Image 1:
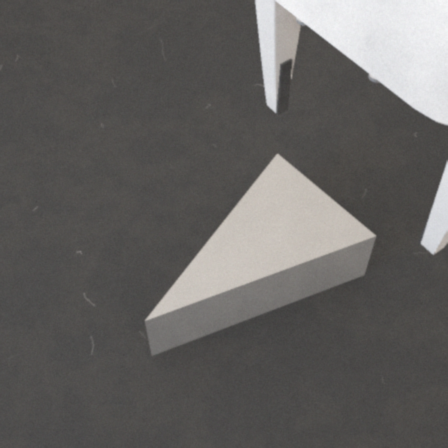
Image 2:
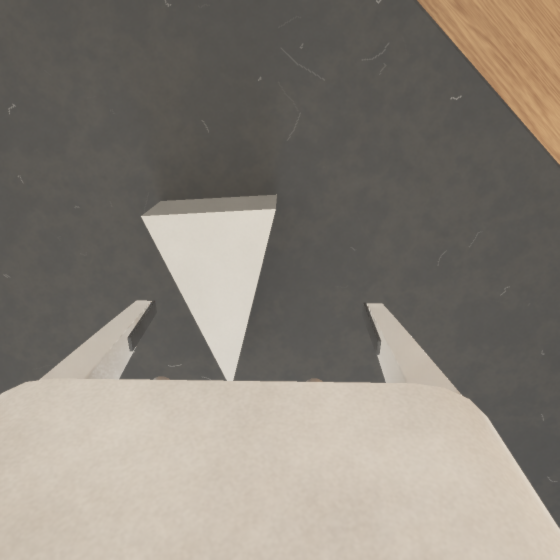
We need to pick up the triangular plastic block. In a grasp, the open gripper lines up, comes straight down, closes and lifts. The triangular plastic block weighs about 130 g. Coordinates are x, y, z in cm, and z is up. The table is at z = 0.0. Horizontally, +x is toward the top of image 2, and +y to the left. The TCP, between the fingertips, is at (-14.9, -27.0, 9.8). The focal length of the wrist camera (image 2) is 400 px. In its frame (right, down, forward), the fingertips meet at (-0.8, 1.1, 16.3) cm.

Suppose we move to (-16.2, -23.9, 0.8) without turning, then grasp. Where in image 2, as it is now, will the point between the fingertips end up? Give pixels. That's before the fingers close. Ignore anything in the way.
(219, 258)

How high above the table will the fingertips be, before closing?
0.8 cm

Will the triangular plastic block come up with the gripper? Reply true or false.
true

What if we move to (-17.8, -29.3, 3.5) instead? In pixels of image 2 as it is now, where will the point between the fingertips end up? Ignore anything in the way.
(307, 301)

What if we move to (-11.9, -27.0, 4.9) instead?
(263, 206)

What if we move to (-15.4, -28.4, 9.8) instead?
(294, 318)

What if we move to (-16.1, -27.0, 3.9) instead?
(266, 277)

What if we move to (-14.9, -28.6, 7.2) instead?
(297, 282)

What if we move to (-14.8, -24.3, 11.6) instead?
(182, 326)

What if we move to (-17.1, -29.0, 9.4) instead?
(306, 346)
